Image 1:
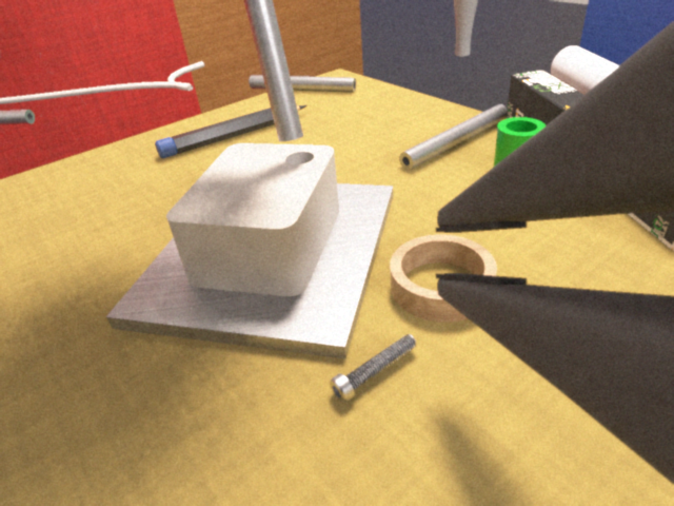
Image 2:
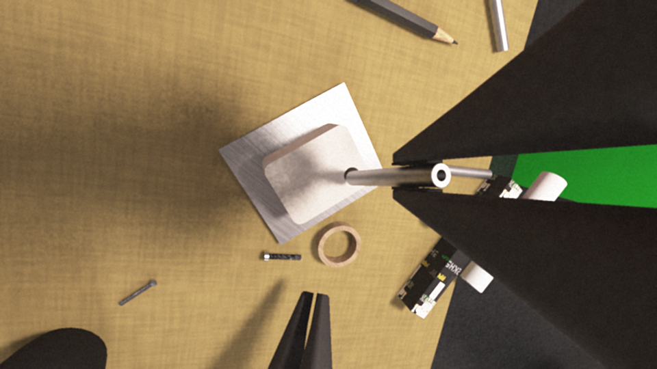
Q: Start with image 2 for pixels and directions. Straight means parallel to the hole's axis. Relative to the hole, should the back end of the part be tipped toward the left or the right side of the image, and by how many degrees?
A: Toward the left side, 5 degrees

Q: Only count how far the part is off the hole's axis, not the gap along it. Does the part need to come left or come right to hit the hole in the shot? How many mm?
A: Right, 2.8 mm

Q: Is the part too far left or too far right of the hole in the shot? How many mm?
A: Left, 2.8 mm

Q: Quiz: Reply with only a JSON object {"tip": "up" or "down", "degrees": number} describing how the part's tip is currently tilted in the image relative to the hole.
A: {"tip": "down", "degrees": 14}
